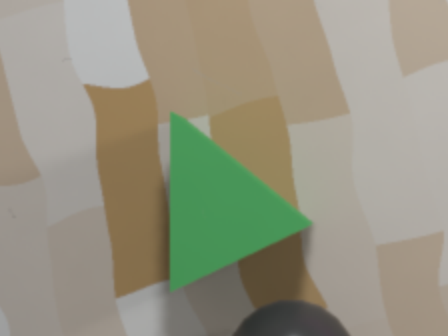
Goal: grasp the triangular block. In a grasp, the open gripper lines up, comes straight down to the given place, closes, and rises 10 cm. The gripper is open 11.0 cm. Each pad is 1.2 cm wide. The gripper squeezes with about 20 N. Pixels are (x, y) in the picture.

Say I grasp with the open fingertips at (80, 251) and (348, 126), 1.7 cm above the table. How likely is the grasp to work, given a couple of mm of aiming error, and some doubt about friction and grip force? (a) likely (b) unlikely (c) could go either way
a
